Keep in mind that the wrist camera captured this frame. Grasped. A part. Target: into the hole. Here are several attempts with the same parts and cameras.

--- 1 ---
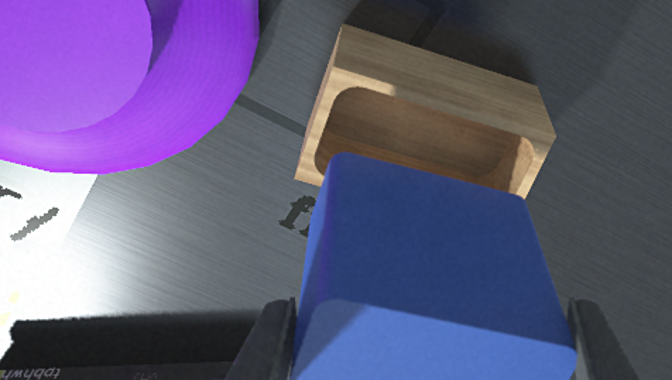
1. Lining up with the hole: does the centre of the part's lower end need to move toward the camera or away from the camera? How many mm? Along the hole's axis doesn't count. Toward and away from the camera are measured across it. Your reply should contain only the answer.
4.0 mm toward

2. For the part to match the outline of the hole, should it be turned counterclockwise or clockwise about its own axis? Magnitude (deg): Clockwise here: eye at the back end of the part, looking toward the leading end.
1° clockwise

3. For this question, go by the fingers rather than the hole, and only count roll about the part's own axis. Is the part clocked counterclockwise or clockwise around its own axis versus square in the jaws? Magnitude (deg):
19° clockwise

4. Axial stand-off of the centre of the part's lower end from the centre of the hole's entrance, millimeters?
15.7 mm

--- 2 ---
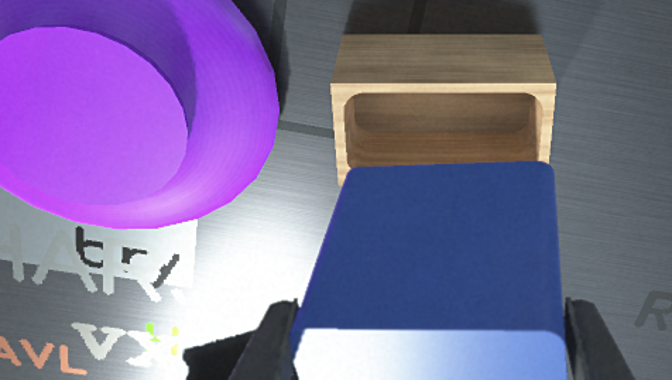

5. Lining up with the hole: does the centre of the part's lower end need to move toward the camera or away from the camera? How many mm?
1.8 mm away

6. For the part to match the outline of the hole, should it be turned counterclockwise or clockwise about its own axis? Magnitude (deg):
8° clockwise

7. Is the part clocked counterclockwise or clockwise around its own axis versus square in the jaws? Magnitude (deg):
8° counterclockwise

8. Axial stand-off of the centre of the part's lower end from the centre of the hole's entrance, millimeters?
27.0 mm

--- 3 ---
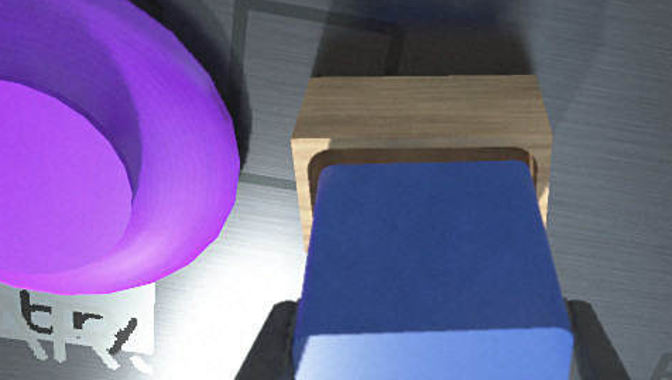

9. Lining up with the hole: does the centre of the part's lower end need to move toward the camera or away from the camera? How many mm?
0.2 mm away

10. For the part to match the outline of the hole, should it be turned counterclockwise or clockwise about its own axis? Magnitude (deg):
1° counterclockwise

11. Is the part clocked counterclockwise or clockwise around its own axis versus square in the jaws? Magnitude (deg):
0°

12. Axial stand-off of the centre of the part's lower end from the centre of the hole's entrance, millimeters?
1.8 mm

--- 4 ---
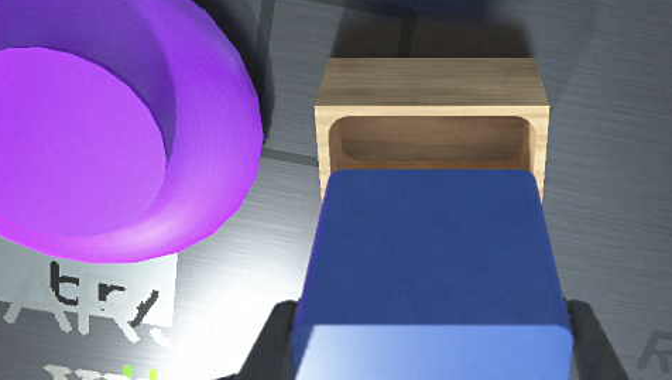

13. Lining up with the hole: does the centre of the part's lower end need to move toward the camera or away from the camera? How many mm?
0.0 mm

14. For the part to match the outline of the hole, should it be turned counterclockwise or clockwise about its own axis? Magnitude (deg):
0°

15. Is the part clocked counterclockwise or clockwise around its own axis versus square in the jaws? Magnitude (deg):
0°

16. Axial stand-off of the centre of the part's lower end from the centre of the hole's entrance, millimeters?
18.0 mm

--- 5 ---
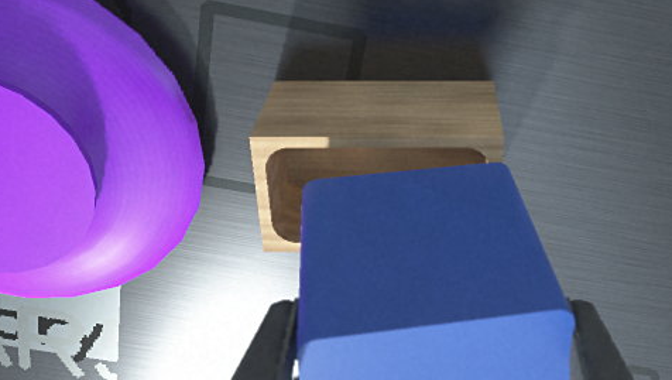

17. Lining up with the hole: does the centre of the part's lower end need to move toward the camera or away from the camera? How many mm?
0.7 mm away

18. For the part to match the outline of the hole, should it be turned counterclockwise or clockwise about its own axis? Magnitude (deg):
1° clockwise

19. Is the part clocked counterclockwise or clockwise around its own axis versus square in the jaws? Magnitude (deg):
1° counterclockwise

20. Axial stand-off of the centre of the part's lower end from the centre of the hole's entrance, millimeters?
5.1 mm

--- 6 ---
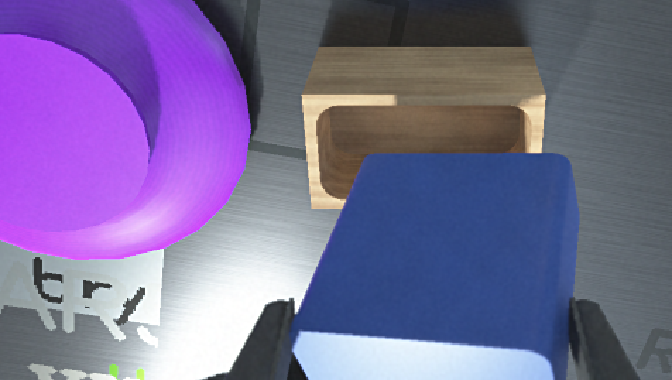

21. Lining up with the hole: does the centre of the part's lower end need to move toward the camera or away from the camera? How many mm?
0.7 mm away

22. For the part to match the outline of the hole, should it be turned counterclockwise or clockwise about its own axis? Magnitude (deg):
12° clockwise

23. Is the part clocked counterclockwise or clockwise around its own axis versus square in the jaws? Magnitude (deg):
13° counterclockwise

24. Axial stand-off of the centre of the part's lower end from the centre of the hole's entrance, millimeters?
15.0 mm

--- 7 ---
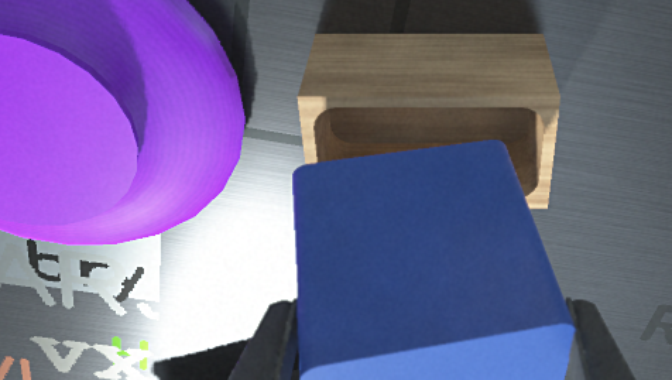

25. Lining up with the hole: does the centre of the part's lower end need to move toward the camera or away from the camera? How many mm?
2.8 mm toward

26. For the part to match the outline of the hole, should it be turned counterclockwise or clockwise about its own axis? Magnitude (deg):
0°

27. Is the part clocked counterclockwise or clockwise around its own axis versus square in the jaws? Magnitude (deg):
1° clockwise

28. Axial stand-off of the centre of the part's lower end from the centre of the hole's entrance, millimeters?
7.0 mm

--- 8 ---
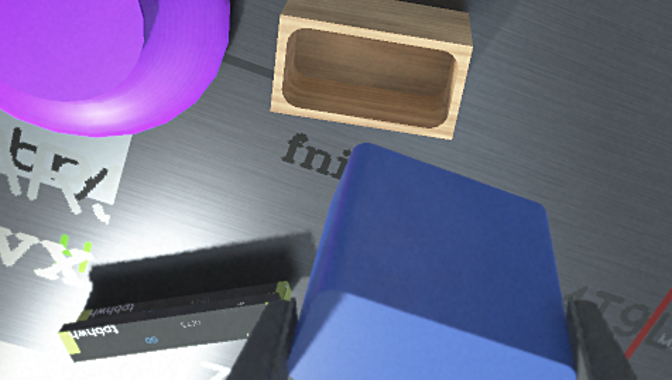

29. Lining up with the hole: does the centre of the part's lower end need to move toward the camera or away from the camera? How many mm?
1.3 mm toward

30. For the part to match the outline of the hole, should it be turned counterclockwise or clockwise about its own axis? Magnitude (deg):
11° counterclockwise

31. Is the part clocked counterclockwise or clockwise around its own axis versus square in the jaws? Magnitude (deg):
22° clockwise

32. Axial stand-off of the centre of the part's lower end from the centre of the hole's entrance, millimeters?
55.7 mm
